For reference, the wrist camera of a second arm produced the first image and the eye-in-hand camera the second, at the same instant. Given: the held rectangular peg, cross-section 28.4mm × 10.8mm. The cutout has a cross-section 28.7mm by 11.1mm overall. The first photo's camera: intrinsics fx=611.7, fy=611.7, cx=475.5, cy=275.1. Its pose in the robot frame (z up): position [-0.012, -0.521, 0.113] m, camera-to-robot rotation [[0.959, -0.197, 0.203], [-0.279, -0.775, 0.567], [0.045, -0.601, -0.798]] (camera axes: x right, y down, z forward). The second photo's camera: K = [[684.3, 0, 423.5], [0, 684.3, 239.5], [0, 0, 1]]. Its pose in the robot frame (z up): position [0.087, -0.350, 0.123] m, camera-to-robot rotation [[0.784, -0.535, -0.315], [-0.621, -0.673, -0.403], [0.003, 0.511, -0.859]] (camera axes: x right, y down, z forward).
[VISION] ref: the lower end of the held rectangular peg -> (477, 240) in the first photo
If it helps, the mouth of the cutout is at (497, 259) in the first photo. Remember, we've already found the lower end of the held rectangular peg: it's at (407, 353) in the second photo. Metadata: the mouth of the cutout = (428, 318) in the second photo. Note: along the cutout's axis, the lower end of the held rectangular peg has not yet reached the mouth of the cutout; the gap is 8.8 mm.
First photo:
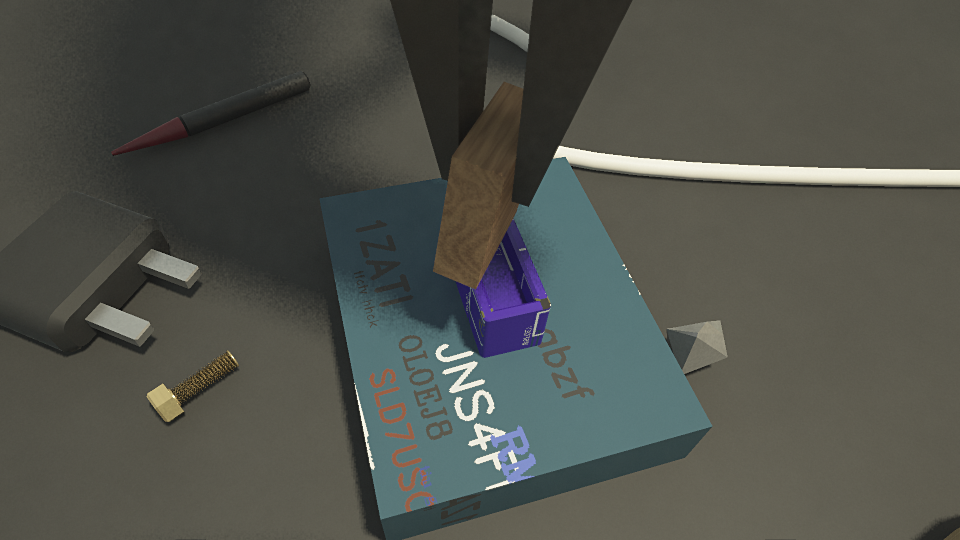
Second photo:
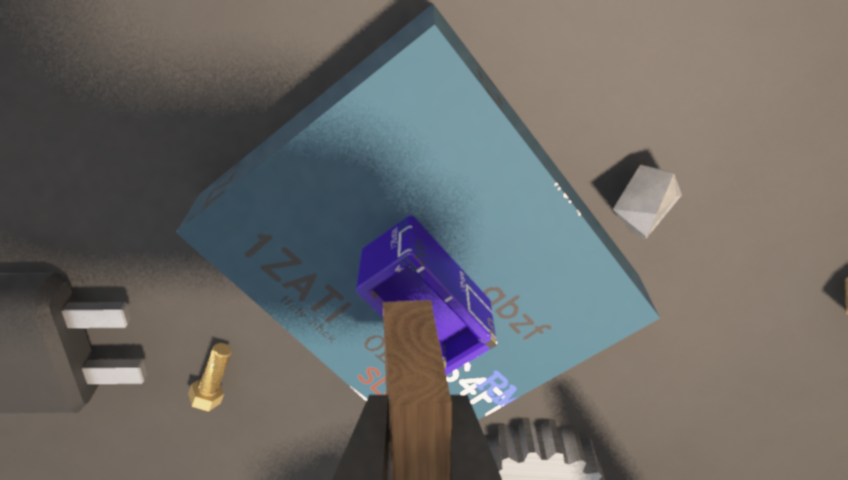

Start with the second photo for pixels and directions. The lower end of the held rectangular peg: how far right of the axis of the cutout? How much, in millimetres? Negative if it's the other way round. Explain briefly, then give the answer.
Leading end at (407, 353), cutout at (428, 318)
Gap along the axis ≈ 8.8 mm
Pushed straight in, it lands at (408, 329)
Its miss has a component of 19.7 px left
Scale that way ≈ 4.13 px/mm
Offset = 19.7 / 4.13 = 4.8 mm
Final answer: -4.8
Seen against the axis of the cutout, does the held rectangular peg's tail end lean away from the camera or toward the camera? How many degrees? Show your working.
If it were straight, the held rectangular peg would be seen about 40° from end-on
It's seen about 37° from end-on
Its tail end leans 40 - 37 = 3° toward the camera, so its leading end points away from the camera
Final answer: Toward, 3 degrees
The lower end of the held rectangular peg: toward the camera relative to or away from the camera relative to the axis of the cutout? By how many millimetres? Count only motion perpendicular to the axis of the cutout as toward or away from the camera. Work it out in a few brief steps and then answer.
The second photo: leading end at (407, 353), cutout at (428, 318)
The first photo: leading end at (477, 240), cutout at (497, 259)
Let g be the gap along the axis, d the offset away from the second photo's camera, and s the offset to the right in the second photo
s ≈ -4.8 mm
In the second photo it looks 7.9 mm out along the axis: 0.61 g + 0.8 d + 0.02 s = 7.9
In the first photo it looks 4.0 mm out along the axis: 0.63 g - 0.75 d - 0.22 s = 4.0
Solving: g = 8.7 mm, d = 3.4 mm
Final answer: Away, 3.4 mm
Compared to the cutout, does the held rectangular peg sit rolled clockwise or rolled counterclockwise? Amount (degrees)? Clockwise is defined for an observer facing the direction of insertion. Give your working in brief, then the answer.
Across its leading end, its midline runs from (384, 354) to (430, 351)
Matched to the cutout, that would run from (390, 365) to (425, 340)
So it's rolled about 38° clockwise
Final answer: Clockwise, 38 degrees
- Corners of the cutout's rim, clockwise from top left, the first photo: (462, 222), (501, 215), (536, 299), (493, 308)
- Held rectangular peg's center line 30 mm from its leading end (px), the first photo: (500, 144)
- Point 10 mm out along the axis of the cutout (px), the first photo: (500, 233)
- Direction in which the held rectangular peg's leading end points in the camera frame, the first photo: [-0.16, 0.61, 0.77]
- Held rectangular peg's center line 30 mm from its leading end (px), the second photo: (419, 445)
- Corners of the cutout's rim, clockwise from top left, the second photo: (372, 292), (408, 267), (481, 343), (446, 365)
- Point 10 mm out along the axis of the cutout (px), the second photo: (428, 345)
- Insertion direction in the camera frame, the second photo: [0.00, -0.51, 0.86]
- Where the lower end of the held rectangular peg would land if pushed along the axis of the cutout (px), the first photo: (475, 262)
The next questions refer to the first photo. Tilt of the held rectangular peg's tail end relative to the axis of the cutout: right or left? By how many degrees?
Right, 6 degrees
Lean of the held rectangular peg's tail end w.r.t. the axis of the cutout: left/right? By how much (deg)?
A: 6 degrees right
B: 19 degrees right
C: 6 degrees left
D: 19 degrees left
A
